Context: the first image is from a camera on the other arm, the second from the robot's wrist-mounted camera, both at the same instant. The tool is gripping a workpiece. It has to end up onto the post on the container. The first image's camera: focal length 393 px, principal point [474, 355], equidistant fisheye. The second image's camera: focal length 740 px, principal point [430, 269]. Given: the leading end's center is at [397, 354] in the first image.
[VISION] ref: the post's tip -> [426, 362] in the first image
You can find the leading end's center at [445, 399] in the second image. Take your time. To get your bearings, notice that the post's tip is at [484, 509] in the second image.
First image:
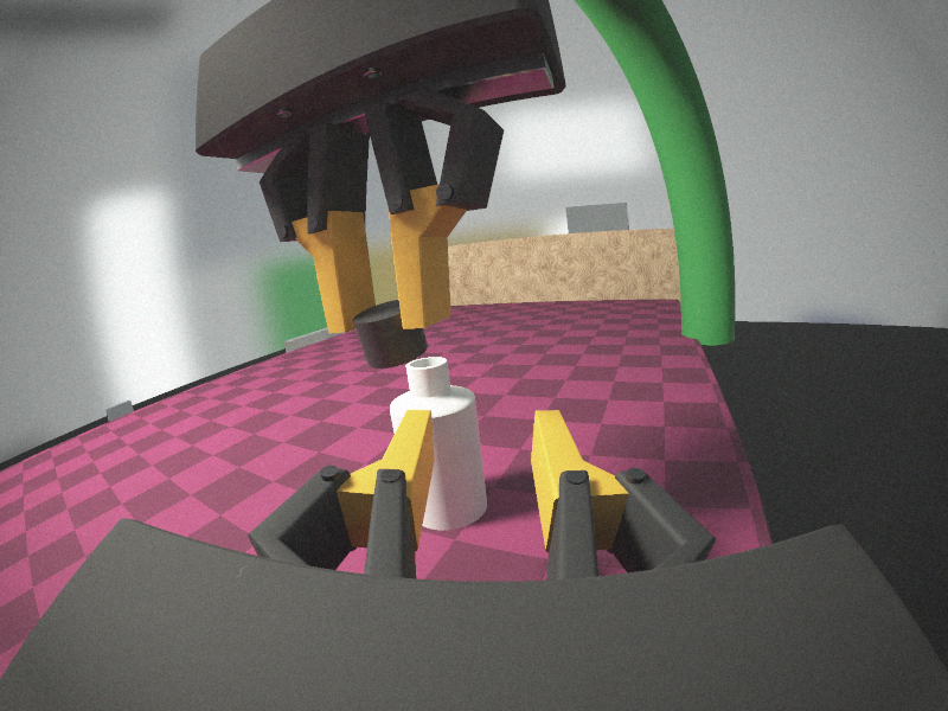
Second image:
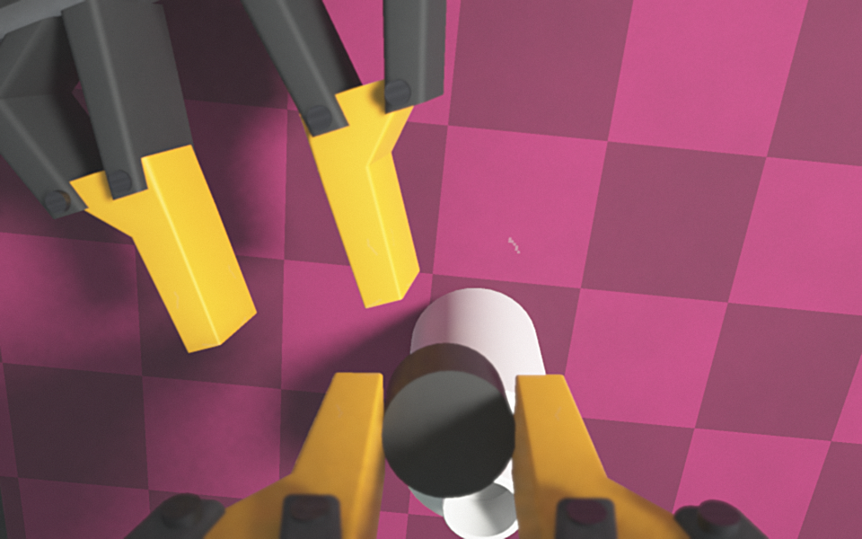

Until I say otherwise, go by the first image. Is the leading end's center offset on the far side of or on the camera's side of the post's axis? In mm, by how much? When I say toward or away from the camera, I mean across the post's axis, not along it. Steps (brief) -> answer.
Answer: The first image: leading end at [397, 354], post at [426, 362]
The second image: leading end at [445, 399], post at [484, 509]
Let g be the gap along the axis, d the offset away from the first image's camera, and s the offset to the right in the first image
s ≈ -10.6 mm
In the first image it looks 4.3 mm out along the axis: 0.97 g + 0.25 d + 0.01 s = 4.3
In the second image it looks -19.3 mm out along the axis: 0.64 g + 0.69 d + 0.34 s = -19.3
Solving: g = 13.7 mm, d = -35.4 mm
=> Camera's side, 35.4 mm
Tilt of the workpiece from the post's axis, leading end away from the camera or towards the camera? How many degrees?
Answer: Away, 8°
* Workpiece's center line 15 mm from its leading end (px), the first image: [385, 313]
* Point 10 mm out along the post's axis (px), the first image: [423, 340]
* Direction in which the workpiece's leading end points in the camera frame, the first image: [0.21, 0.89, 0.40]
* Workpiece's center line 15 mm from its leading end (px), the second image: [448, 432]
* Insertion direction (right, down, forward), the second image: [0.02, -0.37, 0.93]
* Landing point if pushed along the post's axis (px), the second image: [445, 364]
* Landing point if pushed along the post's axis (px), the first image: [403, 391]
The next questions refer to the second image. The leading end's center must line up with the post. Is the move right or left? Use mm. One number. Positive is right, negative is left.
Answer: 7.0
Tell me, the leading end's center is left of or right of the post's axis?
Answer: Left
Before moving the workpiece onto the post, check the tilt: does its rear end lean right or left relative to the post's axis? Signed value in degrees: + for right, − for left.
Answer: 3
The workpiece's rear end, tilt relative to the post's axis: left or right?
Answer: Right
